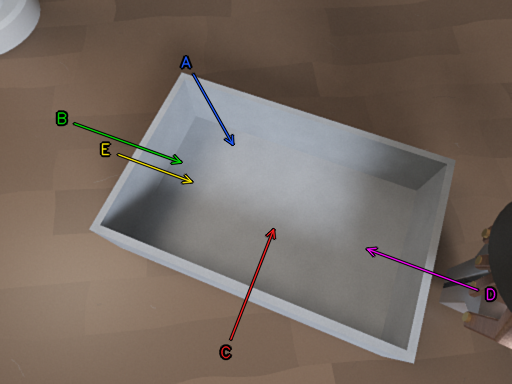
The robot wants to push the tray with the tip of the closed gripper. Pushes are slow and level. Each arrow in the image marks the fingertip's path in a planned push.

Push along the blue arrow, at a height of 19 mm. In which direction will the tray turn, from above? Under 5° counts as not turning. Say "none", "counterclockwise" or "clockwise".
counterclockwise
